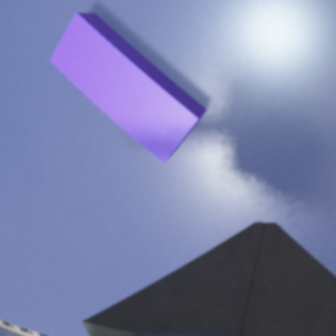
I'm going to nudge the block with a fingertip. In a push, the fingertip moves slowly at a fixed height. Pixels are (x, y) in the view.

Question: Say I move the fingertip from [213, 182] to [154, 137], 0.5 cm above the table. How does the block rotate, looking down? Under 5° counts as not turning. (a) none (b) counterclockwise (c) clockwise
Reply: c
